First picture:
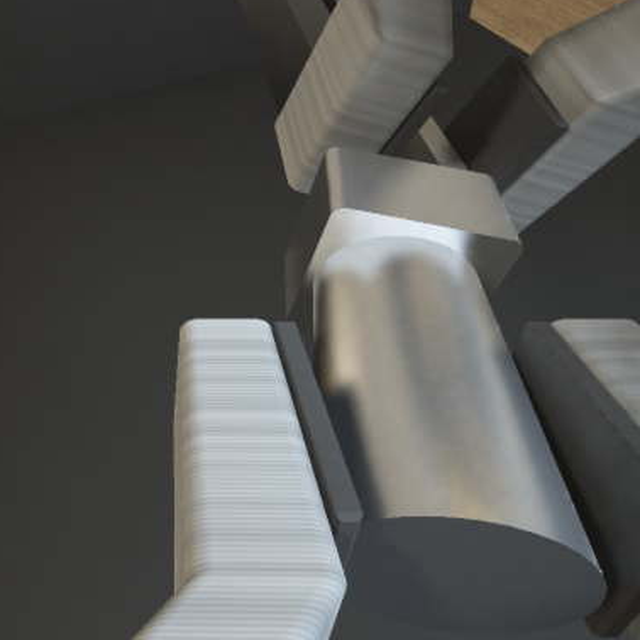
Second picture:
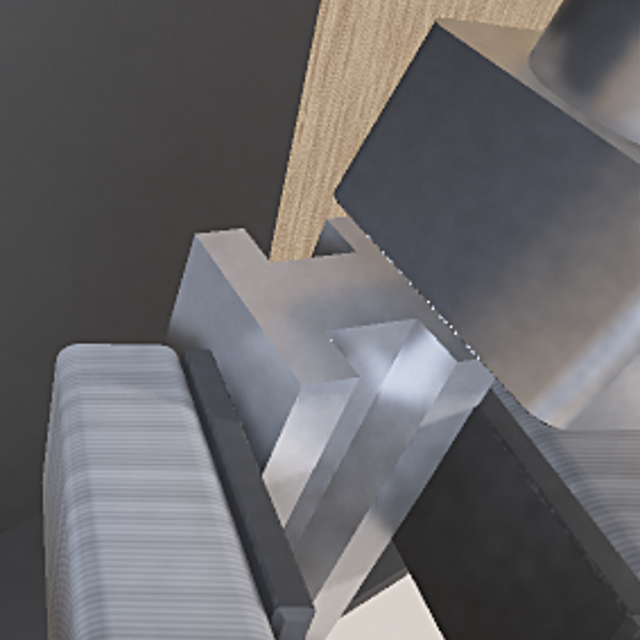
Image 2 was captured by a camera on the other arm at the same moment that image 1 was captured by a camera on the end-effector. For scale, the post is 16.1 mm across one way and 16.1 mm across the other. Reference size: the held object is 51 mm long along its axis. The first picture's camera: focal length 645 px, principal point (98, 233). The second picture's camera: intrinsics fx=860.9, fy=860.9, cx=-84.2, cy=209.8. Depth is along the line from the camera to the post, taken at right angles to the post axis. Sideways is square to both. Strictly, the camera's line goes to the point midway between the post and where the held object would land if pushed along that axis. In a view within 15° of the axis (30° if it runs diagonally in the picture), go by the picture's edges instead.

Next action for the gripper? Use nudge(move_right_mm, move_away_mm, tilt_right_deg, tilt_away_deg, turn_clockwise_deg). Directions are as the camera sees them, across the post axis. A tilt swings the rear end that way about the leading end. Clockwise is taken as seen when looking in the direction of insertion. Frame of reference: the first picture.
nudge(3.8, 11.6, 8, 6, -2)
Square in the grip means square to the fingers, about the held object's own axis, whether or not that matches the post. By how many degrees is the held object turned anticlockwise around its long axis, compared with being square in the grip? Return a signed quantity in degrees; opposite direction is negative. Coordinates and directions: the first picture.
-6
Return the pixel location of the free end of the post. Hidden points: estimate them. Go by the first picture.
(421, 243)
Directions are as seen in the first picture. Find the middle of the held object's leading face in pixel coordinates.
(380, 222)
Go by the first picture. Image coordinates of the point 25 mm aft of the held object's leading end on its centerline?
(405, 352)
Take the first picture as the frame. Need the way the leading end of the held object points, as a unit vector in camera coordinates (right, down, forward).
[0.21, -0.63, 0.75]
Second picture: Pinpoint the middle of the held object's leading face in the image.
(550, 298)
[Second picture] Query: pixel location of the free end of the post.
(341, 289)
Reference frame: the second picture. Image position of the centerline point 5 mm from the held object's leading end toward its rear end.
(598, 241)
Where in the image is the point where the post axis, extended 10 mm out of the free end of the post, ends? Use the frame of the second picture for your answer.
(389, 182)
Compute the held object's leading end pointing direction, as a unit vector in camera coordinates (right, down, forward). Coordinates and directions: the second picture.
[-0.20, 0.79, 0.58]
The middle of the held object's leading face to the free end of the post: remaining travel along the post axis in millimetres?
4 mm
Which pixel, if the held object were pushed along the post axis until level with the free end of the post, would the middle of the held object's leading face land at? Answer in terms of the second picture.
(524, 338)
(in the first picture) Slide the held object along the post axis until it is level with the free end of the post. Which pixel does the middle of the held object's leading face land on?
(372, 205)
